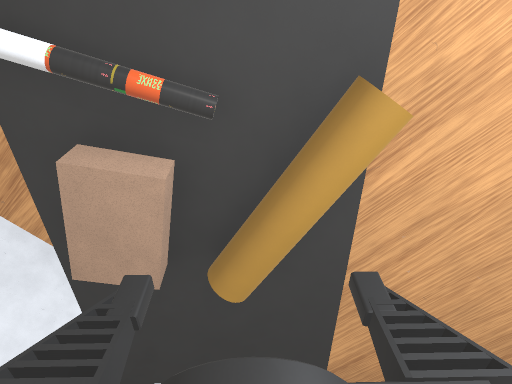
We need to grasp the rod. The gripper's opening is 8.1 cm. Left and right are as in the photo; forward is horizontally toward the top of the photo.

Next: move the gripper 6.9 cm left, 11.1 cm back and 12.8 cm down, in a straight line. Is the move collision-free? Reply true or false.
false

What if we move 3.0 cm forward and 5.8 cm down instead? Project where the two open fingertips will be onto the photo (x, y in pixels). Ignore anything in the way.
[172, 155] and [327, 154]

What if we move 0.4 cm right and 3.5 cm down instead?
[179, 229] and [339, 227]

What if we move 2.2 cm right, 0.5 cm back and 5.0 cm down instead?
[218, 219] and [363, 218]

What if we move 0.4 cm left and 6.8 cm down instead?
[176, 195] and [311, 193]

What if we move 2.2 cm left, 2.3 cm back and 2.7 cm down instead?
[131, 274] and [286, 272]

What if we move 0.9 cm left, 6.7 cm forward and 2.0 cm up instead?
[50, 149] and [376, 147]

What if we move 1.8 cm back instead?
[160, 310] and [343, 307]
